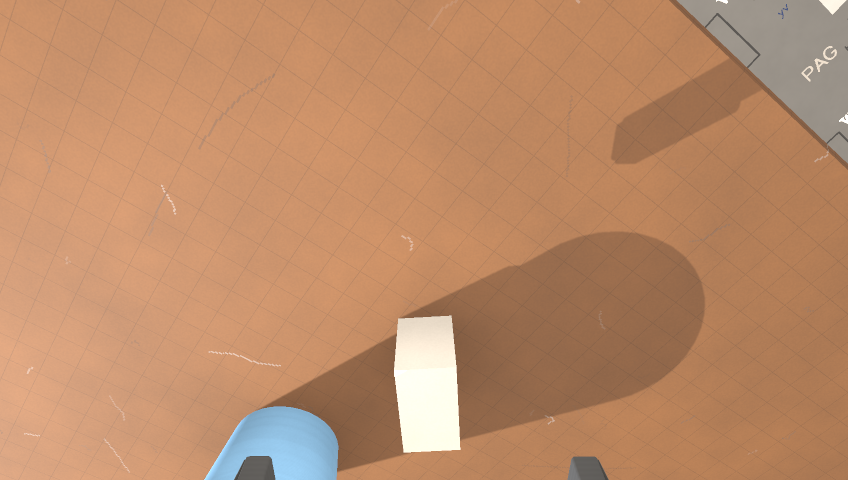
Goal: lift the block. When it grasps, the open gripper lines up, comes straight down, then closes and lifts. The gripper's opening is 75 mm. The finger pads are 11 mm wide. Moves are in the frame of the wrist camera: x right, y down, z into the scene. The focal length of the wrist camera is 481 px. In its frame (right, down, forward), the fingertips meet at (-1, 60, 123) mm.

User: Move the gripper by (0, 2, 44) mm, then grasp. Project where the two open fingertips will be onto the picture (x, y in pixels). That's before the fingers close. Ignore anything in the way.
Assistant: (315, 418) and (530, 418)

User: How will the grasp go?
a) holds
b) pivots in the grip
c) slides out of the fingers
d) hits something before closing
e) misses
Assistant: e
